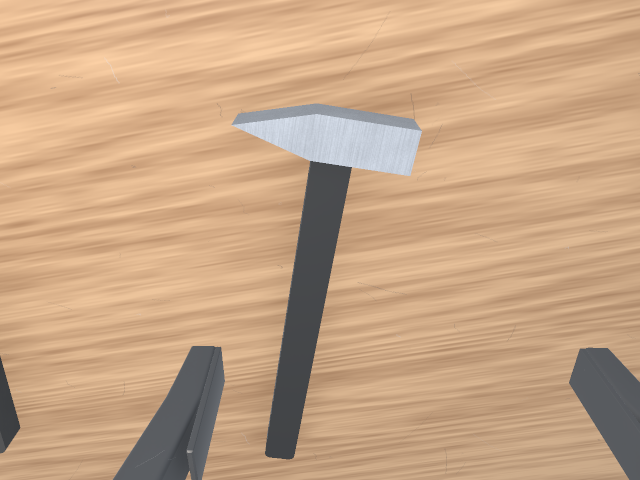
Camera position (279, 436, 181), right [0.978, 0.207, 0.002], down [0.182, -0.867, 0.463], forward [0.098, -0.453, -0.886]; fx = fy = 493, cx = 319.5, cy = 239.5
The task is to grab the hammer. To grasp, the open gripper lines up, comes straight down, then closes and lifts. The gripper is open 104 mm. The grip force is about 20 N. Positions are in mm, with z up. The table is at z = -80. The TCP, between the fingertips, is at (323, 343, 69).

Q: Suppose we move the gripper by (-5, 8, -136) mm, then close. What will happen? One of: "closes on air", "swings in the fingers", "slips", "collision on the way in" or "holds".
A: holds

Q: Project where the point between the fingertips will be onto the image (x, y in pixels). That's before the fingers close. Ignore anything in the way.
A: (357, 177)
